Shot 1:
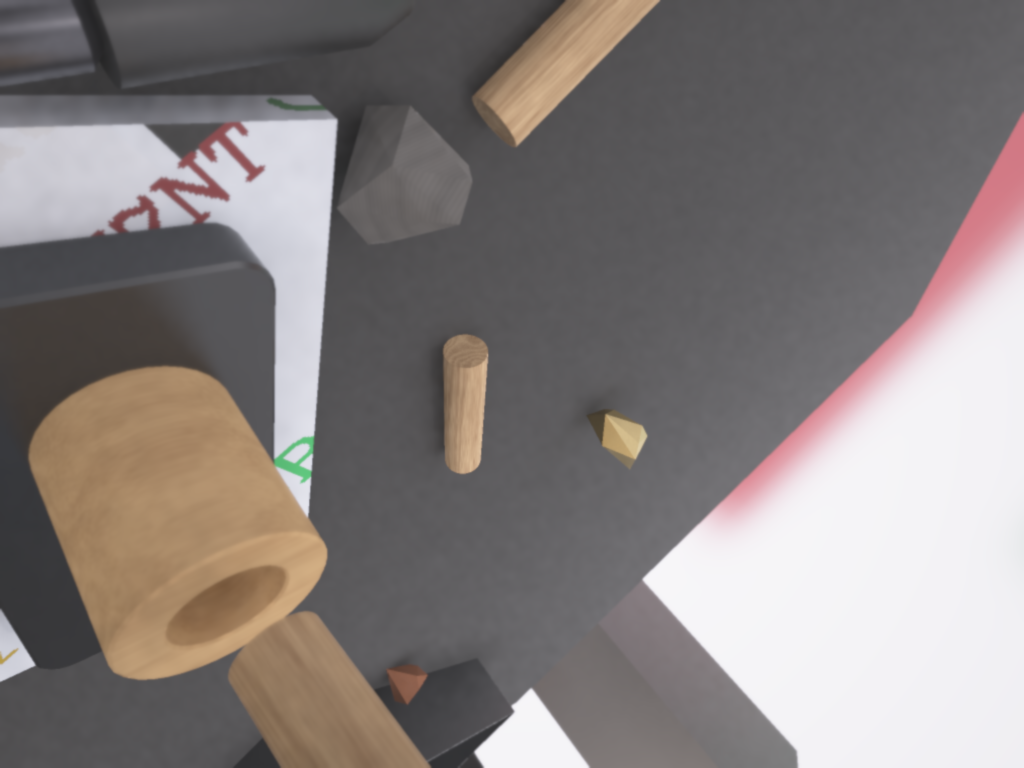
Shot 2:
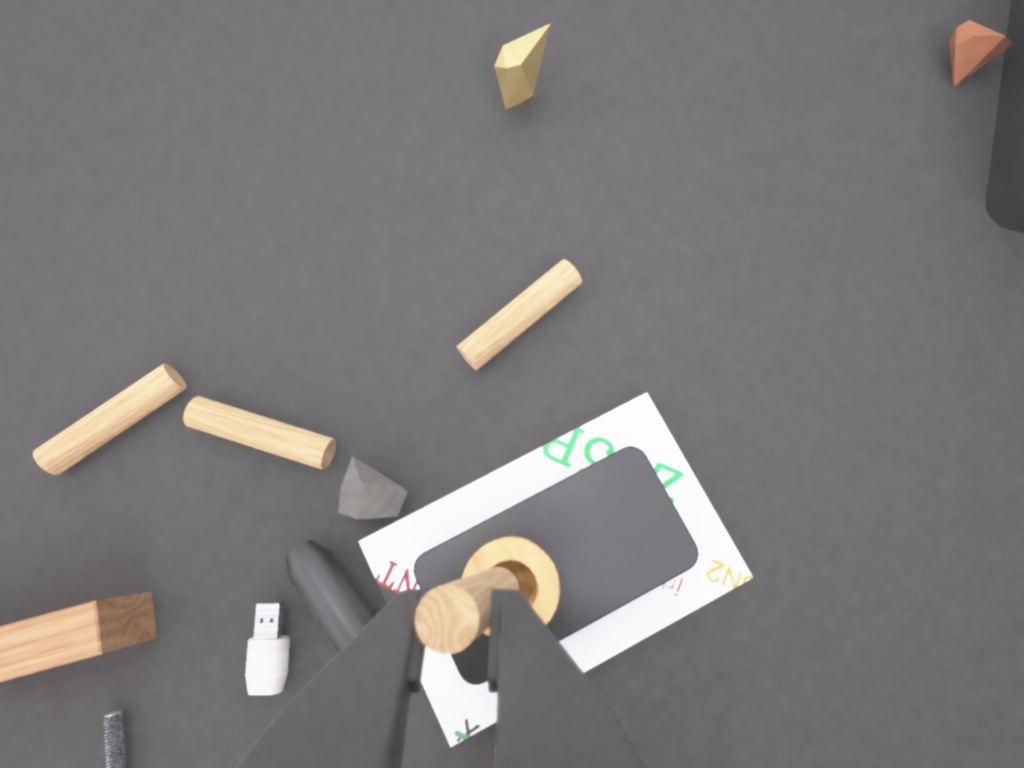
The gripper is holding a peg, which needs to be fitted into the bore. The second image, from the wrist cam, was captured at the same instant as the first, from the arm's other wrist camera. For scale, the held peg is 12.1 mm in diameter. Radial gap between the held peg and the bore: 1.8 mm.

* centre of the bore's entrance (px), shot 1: (230, 607)
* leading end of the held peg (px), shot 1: (276, 649)
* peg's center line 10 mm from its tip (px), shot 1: (318, 711)
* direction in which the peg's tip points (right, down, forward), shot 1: [-0.69, -0.55, 0.47]
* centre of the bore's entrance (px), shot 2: (510, 588)
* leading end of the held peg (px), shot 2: (497, 590)
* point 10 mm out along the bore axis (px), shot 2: (509, 592)
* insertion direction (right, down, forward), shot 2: [0.00, 0.22, 0.98]
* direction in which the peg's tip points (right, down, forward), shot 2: [0.13, 0.21, 0.97]
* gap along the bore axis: 9.4 mm
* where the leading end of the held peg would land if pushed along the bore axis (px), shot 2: (498, 586)
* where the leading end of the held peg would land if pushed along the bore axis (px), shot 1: (244, 590)
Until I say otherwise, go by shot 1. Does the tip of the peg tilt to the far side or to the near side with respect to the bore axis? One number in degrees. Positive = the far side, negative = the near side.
6.2
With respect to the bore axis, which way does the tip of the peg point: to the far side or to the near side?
far side
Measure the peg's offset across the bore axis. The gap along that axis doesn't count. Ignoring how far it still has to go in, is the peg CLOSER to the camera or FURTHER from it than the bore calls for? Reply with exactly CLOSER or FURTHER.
CLOSER
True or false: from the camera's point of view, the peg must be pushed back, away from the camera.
True
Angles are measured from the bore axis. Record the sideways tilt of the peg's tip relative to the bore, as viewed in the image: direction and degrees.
Left, 4.4°
